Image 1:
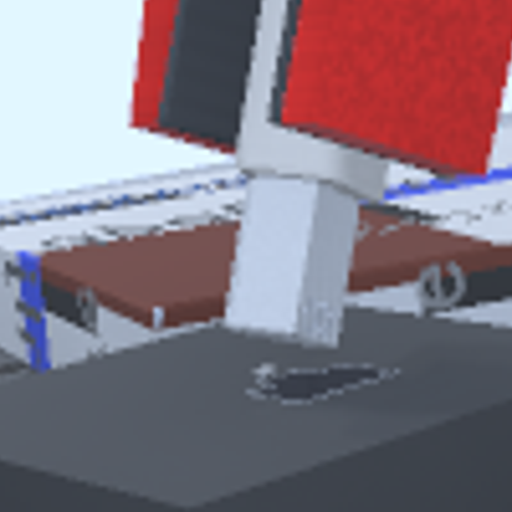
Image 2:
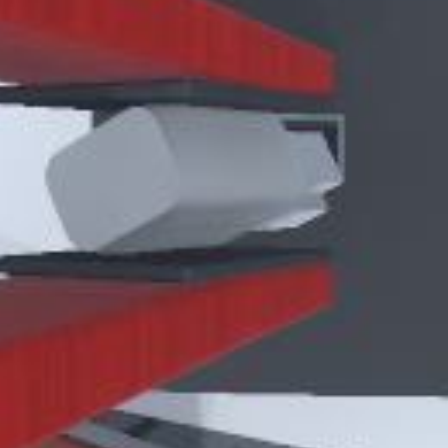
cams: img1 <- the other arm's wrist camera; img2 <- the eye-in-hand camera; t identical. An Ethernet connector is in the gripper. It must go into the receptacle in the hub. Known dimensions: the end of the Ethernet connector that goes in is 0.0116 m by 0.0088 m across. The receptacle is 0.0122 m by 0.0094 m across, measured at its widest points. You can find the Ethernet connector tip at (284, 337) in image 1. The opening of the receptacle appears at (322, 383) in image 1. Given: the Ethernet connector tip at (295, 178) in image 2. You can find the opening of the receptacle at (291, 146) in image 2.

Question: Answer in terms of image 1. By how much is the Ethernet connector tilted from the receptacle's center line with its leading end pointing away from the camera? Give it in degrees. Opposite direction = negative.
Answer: -16.4

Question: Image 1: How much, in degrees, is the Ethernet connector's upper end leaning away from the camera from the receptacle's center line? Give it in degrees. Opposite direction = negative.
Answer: 16.4

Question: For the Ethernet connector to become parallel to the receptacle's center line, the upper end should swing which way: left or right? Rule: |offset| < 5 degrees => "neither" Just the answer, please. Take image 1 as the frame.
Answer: left

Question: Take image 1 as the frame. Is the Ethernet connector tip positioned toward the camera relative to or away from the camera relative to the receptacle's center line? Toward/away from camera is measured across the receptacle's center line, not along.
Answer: away

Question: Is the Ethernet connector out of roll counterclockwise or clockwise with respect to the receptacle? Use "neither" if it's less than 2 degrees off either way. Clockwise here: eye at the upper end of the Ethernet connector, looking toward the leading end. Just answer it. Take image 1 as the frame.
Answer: counterclockwise
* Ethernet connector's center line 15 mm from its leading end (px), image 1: (309, 187)
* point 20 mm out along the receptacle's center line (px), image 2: (281, 135)
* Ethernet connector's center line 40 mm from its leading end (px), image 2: (124, 179)
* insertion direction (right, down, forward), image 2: [0.12, 0.04, 0.99]
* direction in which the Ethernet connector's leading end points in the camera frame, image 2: [0.48, 0.00, 0.88]
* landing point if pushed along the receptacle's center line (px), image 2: (296, 179)
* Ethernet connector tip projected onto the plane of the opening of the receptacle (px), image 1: (288, 379)
